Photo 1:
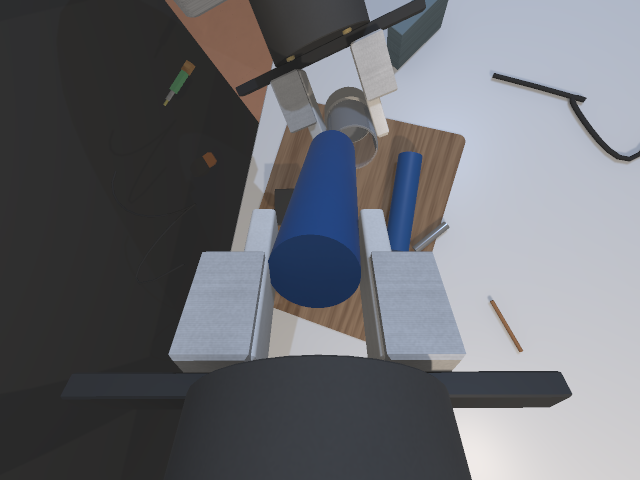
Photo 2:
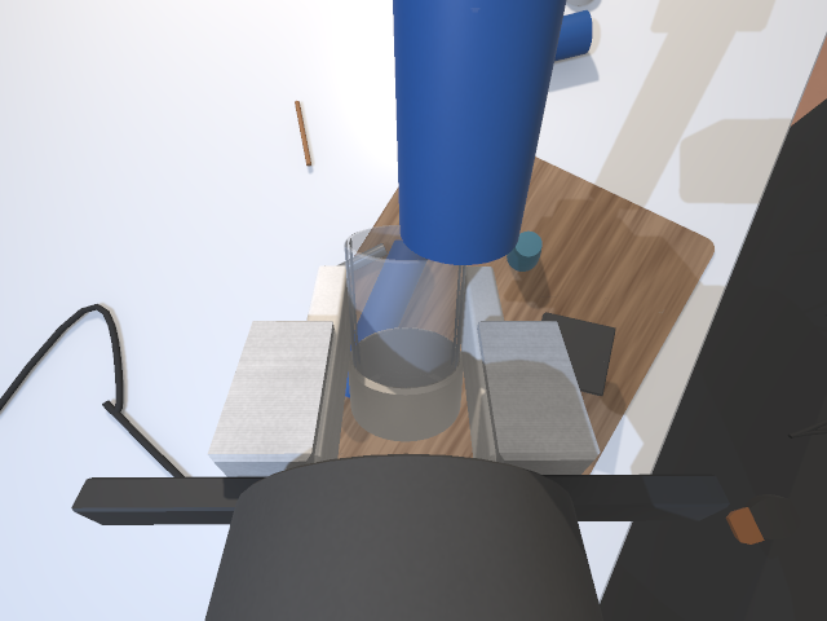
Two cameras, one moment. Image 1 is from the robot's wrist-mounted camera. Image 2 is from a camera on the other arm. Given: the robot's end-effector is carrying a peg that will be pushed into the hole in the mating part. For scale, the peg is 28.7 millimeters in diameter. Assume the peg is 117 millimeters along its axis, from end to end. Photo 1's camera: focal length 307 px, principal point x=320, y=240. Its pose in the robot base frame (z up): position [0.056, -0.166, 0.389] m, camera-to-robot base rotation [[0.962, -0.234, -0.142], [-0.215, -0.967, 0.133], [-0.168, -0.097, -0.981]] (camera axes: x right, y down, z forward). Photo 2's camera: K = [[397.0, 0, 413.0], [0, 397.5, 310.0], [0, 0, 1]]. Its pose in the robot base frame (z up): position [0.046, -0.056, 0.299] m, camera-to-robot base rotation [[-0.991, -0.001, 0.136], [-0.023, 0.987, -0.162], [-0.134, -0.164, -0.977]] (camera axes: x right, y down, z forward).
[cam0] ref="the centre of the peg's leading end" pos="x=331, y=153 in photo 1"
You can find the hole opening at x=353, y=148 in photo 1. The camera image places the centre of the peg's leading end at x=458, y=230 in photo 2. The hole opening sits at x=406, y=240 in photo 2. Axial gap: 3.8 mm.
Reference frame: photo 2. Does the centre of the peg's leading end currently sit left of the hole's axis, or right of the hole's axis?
right
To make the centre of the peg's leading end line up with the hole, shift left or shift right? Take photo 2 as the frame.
left
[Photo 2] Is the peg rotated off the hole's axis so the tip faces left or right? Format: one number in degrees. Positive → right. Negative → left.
0
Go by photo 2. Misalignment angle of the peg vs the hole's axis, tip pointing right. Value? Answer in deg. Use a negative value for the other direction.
0
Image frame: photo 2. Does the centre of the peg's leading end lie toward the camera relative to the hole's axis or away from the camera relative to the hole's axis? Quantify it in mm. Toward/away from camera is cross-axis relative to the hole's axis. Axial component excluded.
3.3 mm toward
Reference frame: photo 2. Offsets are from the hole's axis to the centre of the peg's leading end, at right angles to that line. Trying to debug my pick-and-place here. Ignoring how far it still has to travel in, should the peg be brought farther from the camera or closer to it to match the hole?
Farther
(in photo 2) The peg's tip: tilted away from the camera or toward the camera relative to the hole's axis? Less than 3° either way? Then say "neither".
away
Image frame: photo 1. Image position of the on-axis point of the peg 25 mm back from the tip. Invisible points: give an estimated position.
x=329, y=168
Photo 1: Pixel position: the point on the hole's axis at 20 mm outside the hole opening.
x=355, y=167
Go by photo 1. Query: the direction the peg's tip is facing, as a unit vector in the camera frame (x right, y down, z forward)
[0.08, -0.55, 0.83]
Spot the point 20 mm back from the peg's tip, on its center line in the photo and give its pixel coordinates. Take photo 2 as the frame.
x=465, y=147
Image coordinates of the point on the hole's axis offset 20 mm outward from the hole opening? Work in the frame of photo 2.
x=406, y=157
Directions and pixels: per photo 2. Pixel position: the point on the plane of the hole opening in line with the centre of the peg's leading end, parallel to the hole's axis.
x=457, y=245
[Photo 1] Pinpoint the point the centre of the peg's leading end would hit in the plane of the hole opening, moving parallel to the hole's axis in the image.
x=331, y=150
